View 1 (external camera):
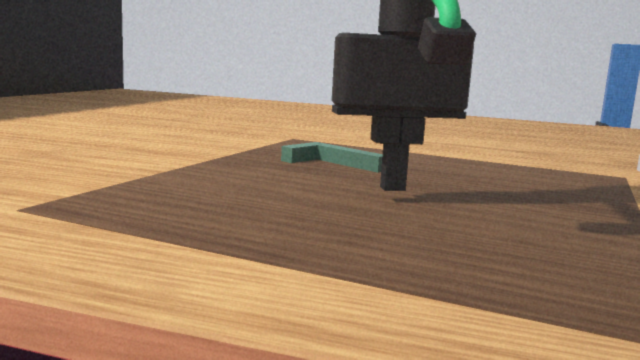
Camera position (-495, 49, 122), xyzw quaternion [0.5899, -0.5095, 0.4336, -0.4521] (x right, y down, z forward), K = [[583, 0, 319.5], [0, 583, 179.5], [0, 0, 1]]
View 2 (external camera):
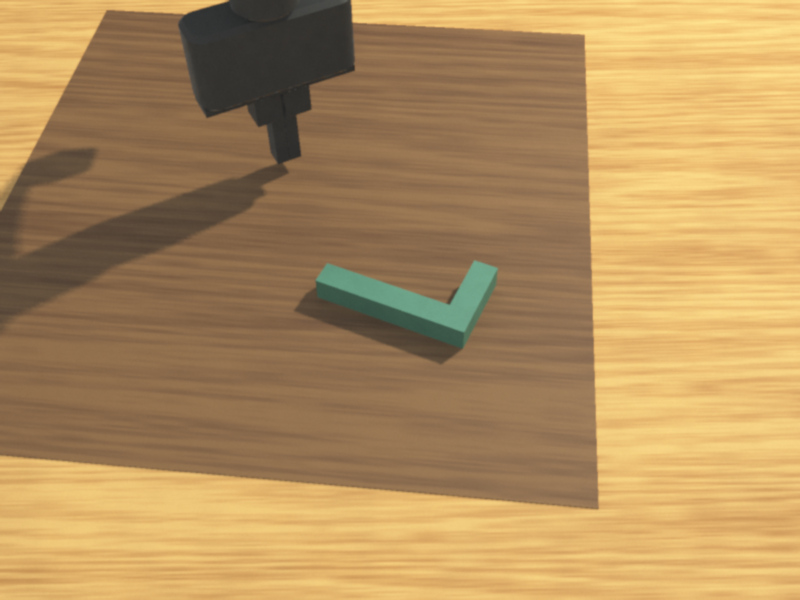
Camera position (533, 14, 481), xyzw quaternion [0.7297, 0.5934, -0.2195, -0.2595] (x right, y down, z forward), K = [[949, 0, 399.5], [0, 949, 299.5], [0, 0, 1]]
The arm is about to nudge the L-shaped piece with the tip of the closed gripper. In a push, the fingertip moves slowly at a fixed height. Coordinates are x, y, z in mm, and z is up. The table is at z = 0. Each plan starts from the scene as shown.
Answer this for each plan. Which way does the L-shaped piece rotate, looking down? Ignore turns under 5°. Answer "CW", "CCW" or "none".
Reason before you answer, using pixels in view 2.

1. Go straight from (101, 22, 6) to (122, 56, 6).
Center of mass: (416, 302)
Path: (292, 266) to (347, 281)
Looking along the push, its line passes 3 mm left of the center of mass.
That leaves almost no lever to turn it.
Answer: none

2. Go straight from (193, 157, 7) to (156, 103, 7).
Center of mass: (416, 302)
Path: (523, 338) to (428, 307)
Looking along the push, its line passes 1 mm left of the center of mass.
That leaves almost no lever to turn it.
Answer: none

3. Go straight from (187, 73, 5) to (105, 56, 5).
Center of mass: (416, 302)
Path: (391, 355) to (342, 263)
Looking along the push, its line passes 31 mm left of the center of mass.
Pushing on the left turns it clockwise.
Answer: CW

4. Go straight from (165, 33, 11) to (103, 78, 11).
Center of mass: (416, 302)
Path: (321, 332) to (373, 250)
Looking along the push, its line passes 44 mm left of the center of mass.
Pushing on the left turns it clockwise.
Answer: CW

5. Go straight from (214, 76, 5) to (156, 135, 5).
Center of mass: (416, 302)
Path: (405, 390) to (474, 302)
Looking along the push, its line passes 30 mm right of the center of mass.
Pushing on the right turns it counterclockwise.
Answer: CCW
